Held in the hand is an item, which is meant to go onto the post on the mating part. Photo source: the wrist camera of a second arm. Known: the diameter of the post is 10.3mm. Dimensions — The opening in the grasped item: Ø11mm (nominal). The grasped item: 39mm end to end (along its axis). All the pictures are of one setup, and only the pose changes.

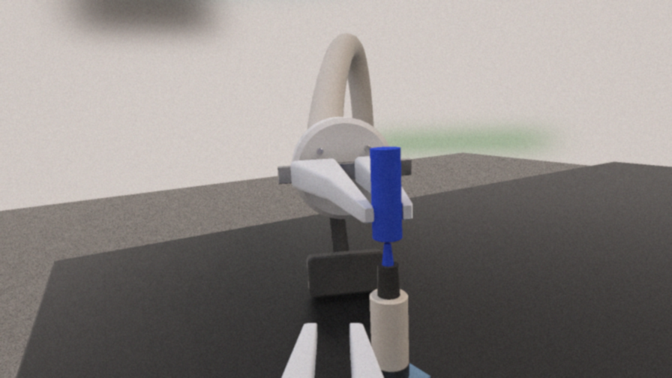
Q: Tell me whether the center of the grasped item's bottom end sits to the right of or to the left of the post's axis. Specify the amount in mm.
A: 0.0 mm
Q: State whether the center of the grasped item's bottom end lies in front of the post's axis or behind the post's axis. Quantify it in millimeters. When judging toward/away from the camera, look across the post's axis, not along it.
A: 0.0 mm
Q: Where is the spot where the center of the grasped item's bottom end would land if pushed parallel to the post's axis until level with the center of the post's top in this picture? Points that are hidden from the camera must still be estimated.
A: (387, 243)

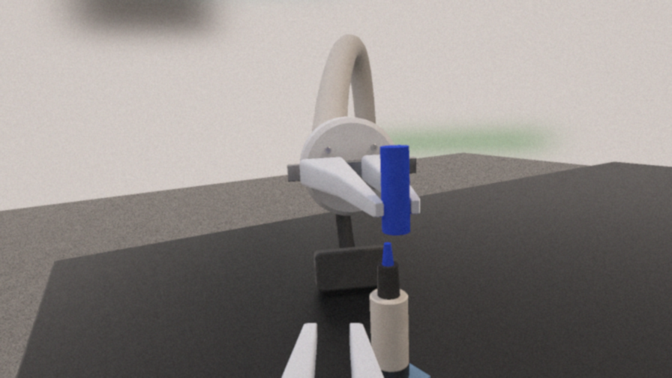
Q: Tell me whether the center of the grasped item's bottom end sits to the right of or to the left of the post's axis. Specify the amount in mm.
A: 4.0 mm right
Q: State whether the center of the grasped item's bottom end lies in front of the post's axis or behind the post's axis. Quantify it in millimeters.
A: 11.0 mm behind
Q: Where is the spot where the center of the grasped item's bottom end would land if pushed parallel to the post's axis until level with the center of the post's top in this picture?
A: (396, 235)

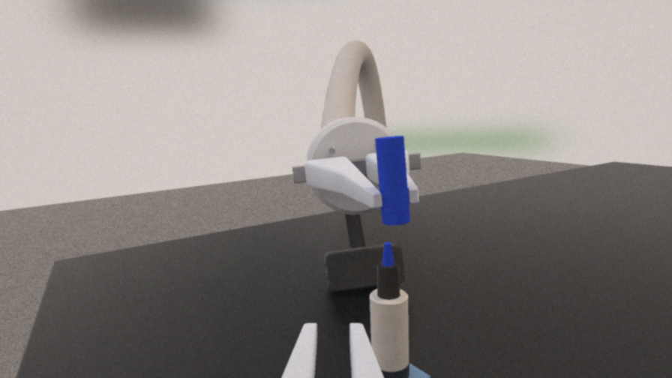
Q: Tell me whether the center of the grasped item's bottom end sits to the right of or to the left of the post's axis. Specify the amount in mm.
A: 4.1 mm right
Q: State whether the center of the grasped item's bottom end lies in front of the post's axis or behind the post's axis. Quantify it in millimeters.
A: 13.3 mm behind
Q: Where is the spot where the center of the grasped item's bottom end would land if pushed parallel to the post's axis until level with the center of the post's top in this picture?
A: (396, 234)

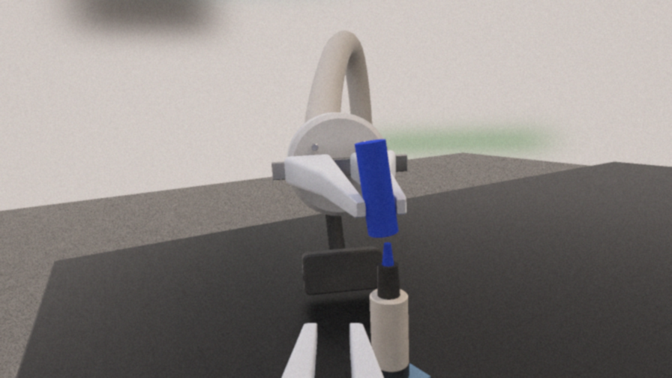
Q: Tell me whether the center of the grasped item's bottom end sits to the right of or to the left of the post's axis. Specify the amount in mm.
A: 1.6 mm left
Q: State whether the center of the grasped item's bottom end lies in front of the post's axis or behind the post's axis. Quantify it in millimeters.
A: 4.0 mm in front
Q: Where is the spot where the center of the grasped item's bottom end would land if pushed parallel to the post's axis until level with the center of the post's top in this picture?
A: (383, 246)

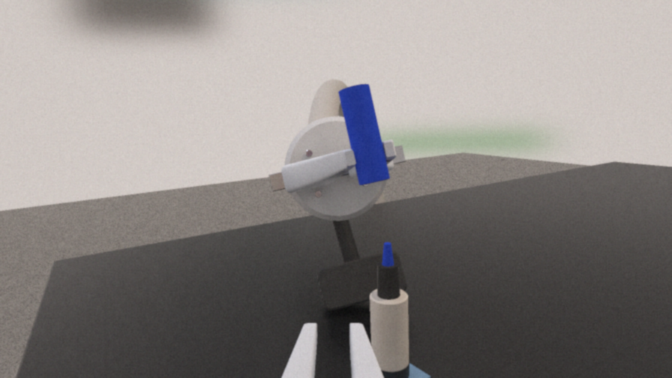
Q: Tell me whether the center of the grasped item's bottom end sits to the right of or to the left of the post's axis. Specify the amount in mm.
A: 4.7 mm left
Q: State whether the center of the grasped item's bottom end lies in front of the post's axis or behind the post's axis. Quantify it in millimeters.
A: 5.9 mm in front
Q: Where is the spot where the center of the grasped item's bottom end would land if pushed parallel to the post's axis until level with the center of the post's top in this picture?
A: (376, 248)

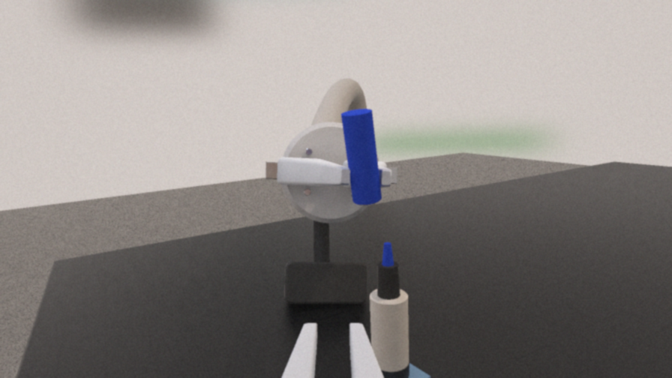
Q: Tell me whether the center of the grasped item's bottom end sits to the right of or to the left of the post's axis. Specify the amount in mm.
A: 8.3 mm left
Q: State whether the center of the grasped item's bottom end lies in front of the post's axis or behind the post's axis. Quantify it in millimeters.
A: 5.9 mm behind
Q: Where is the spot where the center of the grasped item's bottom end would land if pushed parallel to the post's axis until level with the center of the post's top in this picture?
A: (368, 239)
